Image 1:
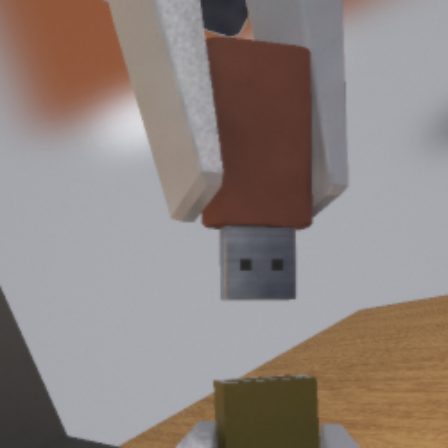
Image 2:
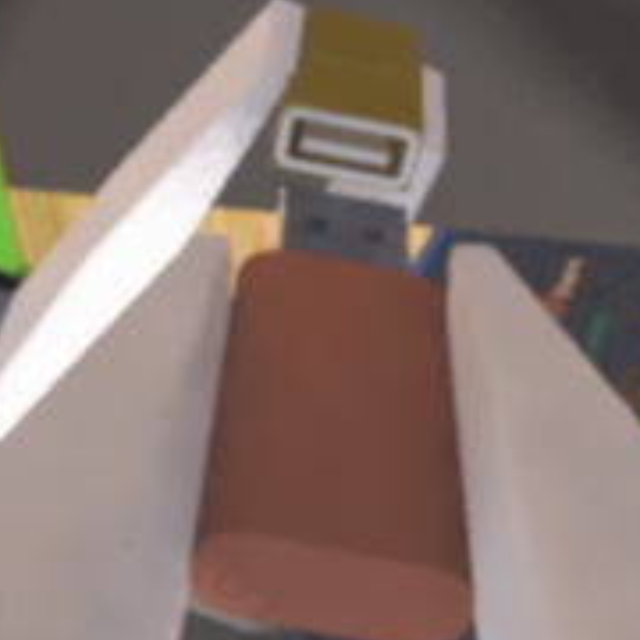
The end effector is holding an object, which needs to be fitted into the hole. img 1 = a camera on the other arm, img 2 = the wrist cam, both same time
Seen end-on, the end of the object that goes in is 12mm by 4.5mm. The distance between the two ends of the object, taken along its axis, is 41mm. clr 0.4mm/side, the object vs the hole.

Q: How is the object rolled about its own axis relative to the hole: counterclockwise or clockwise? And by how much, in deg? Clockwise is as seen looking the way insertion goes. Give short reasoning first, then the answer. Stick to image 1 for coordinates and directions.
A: Across its tip, its midline runs from [222, 300] to [292, 299]
Matched to the hole, that would run from [222, 300] to [292, 299]
So it's rolled about 0°
So: 0°
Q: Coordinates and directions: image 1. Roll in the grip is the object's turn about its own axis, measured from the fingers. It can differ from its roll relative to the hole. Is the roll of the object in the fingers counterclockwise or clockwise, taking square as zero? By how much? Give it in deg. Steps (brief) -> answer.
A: Across its tip, its midline runs from [222, 300] to [292, 299]
Square in the fingers, that would run from [224, 300] to [290, 299]
So it's rolled about 10° clockwise
So: 10° clockwise
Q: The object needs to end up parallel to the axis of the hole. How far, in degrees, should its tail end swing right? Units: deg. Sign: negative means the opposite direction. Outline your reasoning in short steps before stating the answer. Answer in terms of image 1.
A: Tip at [258, 300]
30 mm back along its center line: [256, 117]
If it were straight, that would be at [250, 121]
The difference has a component of 6.2 px right
At about 6.03 px/mm, that's 6.2 / 6.03 = 1.0 mm
Its tail end leans asin(1.0 / 30) = 2° that way, so its tip points left
So: -2
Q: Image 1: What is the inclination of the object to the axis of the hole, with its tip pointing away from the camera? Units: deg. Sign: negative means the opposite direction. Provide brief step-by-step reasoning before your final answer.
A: If it were straight, the object would be seen about 94° from end-on
It's seen about 90° from end-on
Its tail end leans 94 - 90 = 4° towards the camera, so its tip points away from the camera
So: 4
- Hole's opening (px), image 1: [264, 378]
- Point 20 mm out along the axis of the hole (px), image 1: [258, 258]
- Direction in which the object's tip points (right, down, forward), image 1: [0.01, 1.00, 0.03]
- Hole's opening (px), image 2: [346, 148]
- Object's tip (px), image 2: [341, 212]
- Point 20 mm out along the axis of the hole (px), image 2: [344, 254]
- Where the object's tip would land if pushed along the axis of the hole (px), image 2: [343, 147]
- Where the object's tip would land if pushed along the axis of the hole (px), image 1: [261, 378]
